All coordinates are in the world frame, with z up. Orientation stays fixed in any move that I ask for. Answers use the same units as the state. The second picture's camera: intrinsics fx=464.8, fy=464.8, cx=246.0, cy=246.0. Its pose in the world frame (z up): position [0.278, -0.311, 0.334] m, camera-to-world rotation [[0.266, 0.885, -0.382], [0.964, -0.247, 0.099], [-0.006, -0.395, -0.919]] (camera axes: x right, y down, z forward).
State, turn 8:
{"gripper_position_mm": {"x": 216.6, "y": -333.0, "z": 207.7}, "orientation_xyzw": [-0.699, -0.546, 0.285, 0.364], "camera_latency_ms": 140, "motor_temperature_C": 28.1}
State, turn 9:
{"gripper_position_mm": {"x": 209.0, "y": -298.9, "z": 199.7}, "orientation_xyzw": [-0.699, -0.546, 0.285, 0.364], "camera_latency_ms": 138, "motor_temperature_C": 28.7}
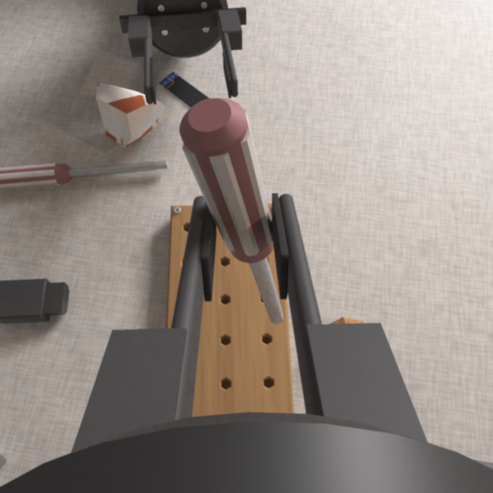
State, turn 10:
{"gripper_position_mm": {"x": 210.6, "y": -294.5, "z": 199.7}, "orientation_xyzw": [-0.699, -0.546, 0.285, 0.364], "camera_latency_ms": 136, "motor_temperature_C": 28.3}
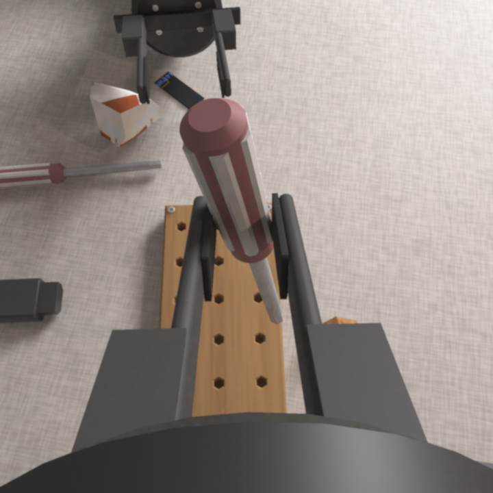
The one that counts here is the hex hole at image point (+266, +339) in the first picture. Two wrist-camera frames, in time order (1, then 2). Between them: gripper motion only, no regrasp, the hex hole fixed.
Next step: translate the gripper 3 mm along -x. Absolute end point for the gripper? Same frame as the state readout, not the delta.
{"x": 207.6, "y": -294.5, "z": 199.7}
